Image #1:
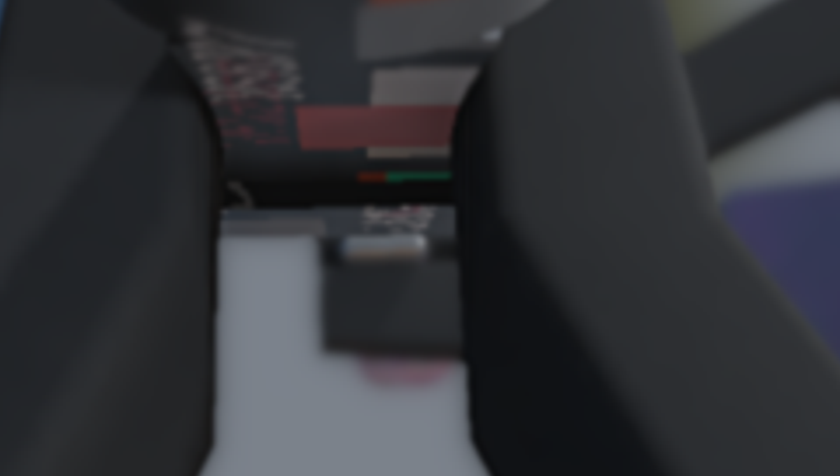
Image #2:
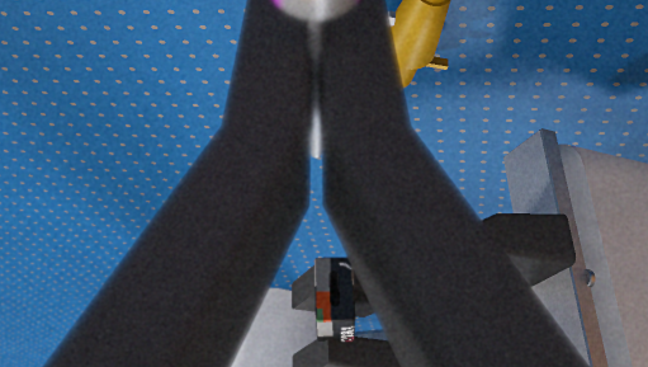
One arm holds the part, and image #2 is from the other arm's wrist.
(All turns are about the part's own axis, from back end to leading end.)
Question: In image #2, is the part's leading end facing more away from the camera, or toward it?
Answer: toward
